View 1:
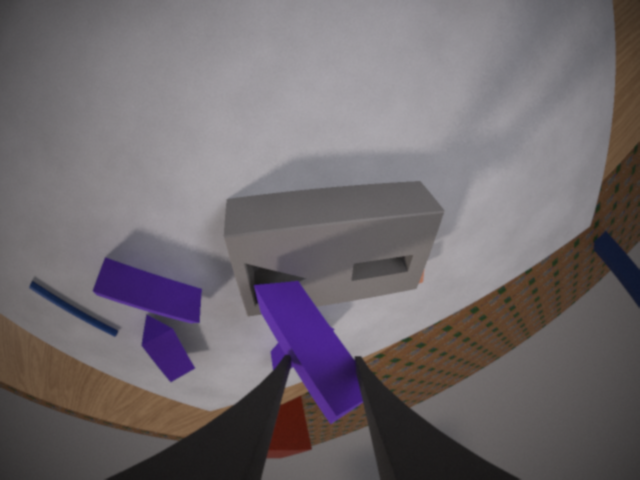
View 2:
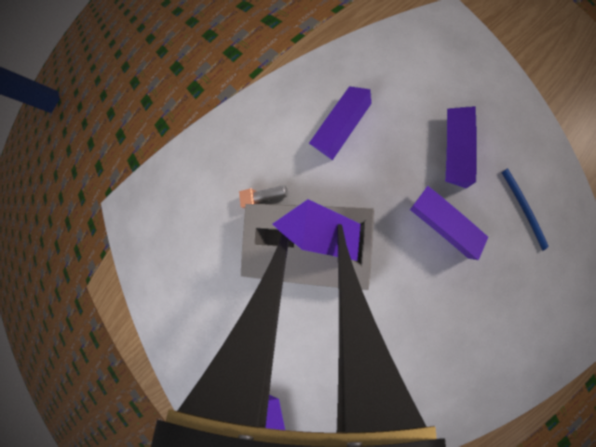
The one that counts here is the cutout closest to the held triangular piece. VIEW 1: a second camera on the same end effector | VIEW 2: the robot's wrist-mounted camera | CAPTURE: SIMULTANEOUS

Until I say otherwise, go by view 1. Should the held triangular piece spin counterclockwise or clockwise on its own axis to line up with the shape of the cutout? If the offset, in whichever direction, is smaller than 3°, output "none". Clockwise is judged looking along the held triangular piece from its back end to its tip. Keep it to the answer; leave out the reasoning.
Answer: none

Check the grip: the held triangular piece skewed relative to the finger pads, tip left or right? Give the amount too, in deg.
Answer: Left, 34°

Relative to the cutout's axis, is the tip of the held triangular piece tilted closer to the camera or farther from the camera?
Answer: Closer
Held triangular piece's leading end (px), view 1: (271, 293)
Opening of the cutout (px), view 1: (269, 284)
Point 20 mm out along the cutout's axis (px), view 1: (273, 317)
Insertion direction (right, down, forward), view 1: [-0.22, -0.67, 0.71]
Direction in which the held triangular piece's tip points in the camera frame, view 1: [-0.54, -0.66, 0.52]
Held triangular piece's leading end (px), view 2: (349, 241)
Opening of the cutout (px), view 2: (350, 242)
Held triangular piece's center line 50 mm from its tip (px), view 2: (311, 229)
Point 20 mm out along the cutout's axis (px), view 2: (347, 242)
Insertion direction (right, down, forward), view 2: [0.25, 0.06, 0.97]
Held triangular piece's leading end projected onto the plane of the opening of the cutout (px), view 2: (349, 241)
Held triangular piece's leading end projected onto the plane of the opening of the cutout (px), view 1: (270, 284)
